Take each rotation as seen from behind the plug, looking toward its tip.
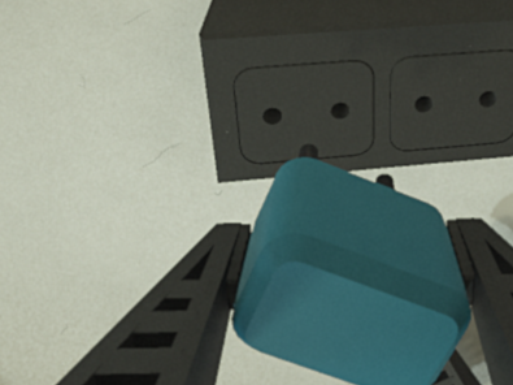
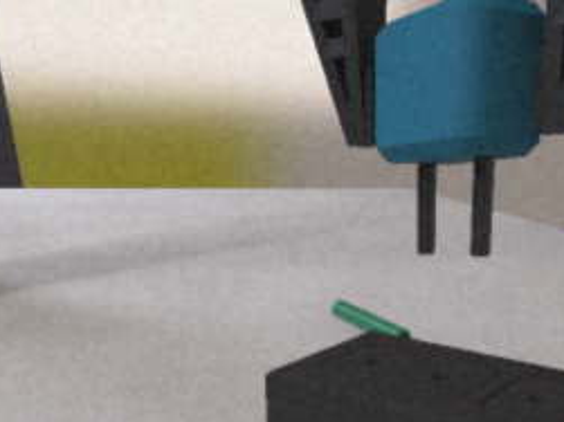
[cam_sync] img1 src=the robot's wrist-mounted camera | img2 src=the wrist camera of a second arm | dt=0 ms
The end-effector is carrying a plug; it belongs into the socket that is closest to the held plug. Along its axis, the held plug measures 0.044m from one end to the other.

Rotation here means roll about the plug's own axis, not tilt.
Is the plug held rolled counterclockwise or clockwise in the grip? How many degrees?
Clockwise, 25°
